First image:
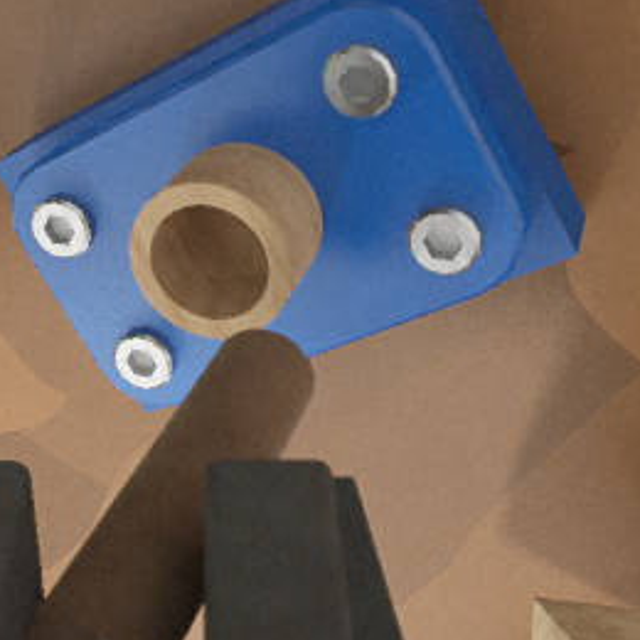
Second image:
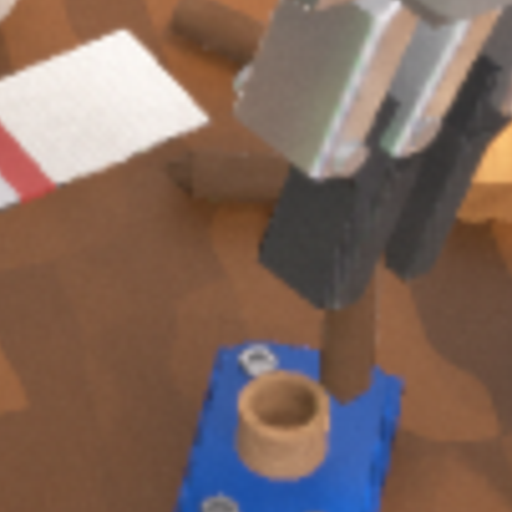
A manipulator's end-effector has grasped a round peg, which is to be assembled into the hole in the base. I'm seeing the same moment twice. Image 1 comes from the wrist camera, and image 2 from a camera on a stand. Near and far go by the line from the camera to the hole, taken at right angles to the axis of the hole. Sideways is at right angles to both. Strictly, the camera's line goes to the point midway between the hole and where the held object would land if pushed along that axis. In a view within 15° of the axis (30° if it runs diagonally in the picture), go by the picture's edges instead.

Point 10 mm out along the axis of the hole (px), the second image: (288, 353)
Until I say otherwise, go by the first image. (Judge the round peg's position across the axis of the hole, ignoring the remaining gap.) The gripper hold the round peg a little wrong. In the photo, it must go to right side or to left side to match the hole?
Left side
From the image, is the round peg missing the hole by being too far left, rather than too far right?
No
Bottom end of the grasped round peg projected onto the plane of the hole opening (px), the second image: (343, 402)
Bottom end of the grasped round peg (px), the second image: (343, 400)
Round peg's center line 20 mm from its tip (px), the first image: (184, 507)
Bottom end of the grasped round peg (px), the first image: (282, 345)
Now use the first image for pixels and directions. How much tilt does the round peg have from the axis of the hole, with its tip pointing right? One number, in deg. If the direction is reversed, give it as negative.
0
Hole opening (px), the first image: (208, 263)
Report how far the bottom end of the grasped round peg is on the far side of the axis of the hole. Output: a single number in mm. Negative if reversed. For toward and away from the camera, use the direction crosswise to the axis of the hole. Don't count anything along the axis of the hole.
+1.8
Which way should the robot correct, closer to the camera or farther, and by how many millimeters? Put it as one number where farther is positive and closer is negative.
-1.8 mm
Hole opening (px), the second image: (284, 404)
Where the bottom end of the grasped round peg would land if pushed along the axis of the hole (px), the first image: (284, 341)
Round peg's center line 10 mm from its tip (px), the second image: (348, 348)
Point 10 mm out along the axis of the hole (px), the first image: (156, 328)
